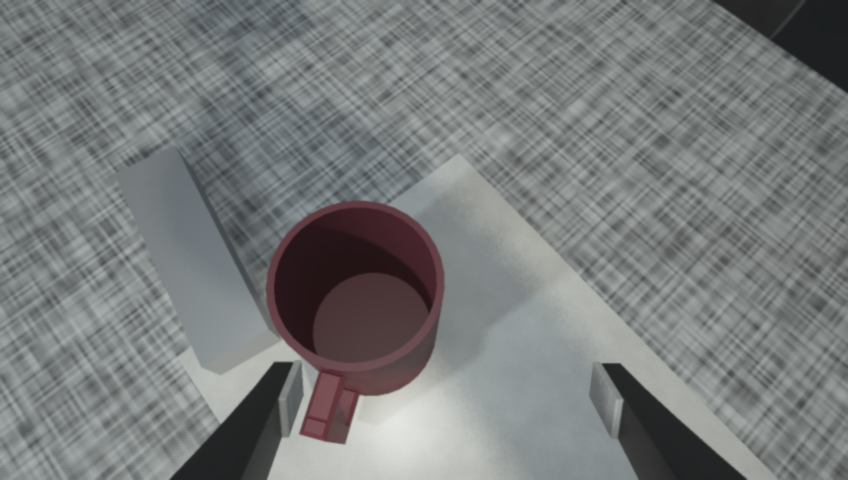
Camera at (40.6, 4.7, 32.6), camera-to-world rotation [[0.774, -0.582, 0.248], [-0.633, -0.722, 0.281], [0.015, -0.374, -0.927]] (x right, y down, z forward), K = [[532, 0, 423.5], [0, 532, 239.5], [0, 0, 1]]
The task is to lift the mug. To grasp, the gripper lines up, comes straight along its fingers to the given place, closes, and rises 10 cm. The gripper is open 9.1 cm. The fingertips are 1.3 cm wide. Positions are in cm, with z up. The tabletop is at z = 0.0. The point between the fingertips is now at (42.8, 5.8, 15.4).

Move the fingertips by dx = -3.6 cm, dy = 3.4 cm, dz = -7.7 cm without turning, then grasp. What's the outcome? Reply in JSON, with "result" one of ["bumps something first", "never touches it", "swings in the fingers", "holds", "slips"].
{"result": "holds"}
